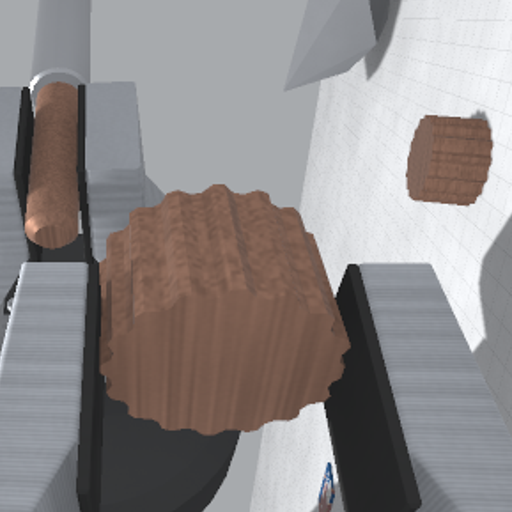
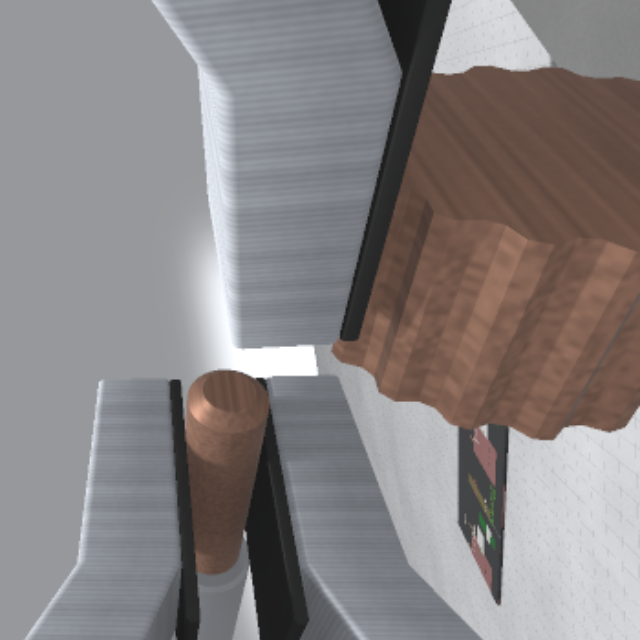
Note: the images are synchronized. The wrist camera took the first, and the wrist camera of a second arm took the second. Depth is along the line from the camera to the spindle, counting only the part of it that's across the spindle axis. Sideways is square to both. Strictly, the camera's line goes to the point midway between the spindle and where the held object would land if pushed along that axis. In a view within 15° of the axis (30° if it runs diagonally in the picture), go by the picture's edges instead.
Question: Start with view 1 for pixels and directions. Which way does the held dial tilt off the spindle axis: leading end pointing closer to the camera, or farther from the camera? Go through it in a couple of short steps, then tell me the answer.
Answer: If it were straight, the held dial would be seen about 52° from end-on
It's seen about 47° from end-on
Its rear end leans 52 - 47 = 5° closer to the camera, so its leading end points farther from the camera
Answer: farther
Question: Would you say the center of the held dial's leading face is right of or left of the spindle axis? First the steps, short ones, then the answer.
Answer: Leading end at [205, 266], spindle at [51, 237]
Gap along the axis ≈ 8.1 mm
Pushed straight on, it lands at [199, 224]
Its miss has a component of 148.8 px right
Scale that way ≈ 6.5 px/mm
Offset = 148.8 / 6.5 = 22.9 mm
Answer: right
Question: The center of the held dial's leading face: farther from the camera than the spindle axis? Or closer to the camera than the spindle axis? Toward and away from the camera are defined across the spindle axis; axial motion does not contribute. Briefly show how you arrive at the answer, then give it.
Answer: View 1: leading end at [205, 266], spindle at [51, 237]
View 2: leading end at [478, 316], spindle at [229, 390]
Let g be the gap along the axis, d the offset away from view 1's camera, and s the offset to the right in view 1
s ≈ 22.9 mm
In view 1 it looks 2.9 mm out along the axis: 0.76 g + 0.65 d - 0.09 s = 2.9
In view 2 it looks 10.4 mm out along the axis: 0.63 g - 0.75 d + 0.17 s = 10.4
Solving: g = 8.1 mm, d = -1.9 mm
Answer: closer
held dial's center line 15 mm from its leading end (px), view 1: [219, 351]
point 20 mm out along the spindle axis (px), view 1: [45, 347]
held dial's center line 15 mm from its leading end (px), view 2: [535, 174]
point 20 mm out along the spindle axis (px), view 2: [249, 241]
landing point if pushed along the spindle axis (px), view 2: [451, 371]
